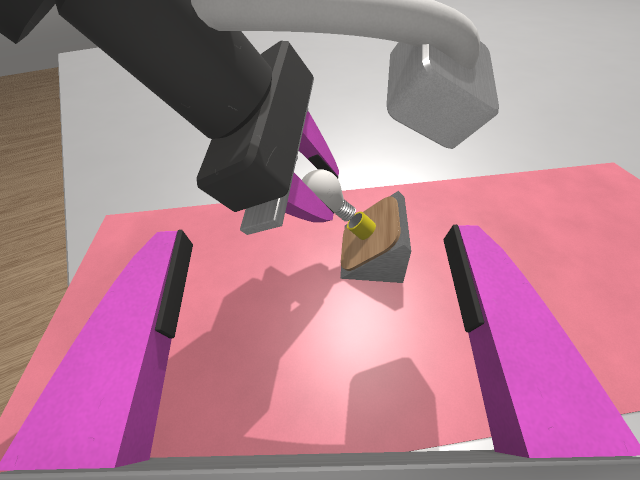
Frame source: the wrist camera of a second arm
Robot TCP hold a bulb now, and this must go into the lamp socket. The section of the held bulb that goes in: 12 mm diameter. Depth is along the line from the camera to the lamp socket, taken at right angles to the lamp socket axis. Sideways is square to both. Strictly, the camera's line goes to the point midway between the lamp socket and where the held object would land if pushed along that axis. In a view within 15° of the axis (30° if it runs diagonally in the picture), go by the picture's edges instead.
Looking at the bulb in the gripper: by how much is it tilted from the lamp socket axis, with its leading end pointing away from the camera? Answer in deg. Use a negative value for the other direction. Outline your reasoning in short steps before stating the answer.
Leading end at (349, 214)
30 mm back along its center line: (317, 189)
If it were straight, that would be at (318, 187)
The difference has a component of 0.5 px closer to the camera
At about 0.53 px/mm, that's 0.5 / 0.53 = 0.9 mm
Its tail end leans asin(0.9 / 30) = 2° that way, so its leading end points farther from the camera
=> 2
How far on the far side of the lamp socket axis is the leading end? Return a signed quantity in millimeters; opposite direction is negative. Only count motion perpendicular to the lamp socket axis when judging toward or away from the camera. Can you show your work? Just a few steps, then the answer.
Leading end at (349, 214), lamp socket at (355, 220)
Gap along the axis ≈ 7.4 mm
Pushed straight in, it lands at (357, 220)
Its miss has a component of 1.7 px closer to the camera
Scale that way ≈ 0.69 px/mm
Offset = 1.7 / 0.69 = 2.5 mm
=> -2.5
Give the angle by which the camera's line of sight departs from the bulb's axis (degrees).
61°
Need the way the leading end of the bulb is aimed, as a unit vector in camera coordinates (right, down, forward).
[0.73, 0.51, 0.45]
